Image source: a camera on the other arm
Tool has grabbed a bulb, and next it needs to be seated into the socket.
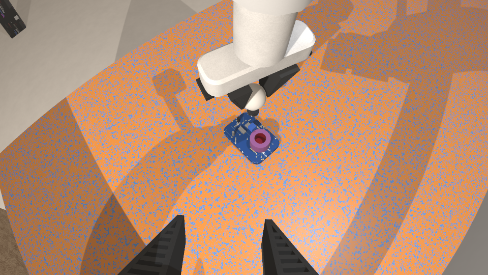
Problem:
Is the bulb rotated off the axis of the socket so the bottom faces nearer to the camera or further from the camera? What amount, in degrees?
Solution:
further, 1°
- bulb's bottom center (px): (252, 111)
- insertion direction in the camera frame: [0.02, 0.45, 0.89]
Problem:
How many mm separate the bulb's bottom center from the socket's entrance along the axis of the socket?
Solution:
Can't tell exactly from this far: probably 27 to 63 mm. A closer look would help.
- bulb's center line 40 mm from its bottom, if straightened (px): (253, 91)
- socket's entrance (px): (260, 138)
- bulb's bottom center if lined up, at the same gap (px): (261, 122)
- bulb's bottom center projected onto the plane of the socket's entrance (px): (252, 128)
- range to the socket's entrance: 34.4 cm
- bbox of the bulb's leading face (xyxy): [247, 106, 258, 116]
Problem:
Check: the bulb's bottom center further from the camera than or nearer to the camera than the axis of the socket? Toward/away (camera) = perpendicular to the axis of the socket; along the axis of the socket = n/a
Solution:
further
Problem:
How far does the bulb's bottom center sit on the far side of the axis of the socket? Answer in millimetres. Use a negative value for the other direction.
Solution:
13.1
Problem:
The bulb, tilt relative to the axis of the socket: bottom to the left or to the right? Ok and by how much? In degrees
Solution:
right, 1°
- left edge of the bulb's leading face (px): (247, 111)
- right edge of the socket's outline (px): (266, 138)
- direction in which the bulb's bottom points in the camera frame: [0.04, 0.43, 0.90]
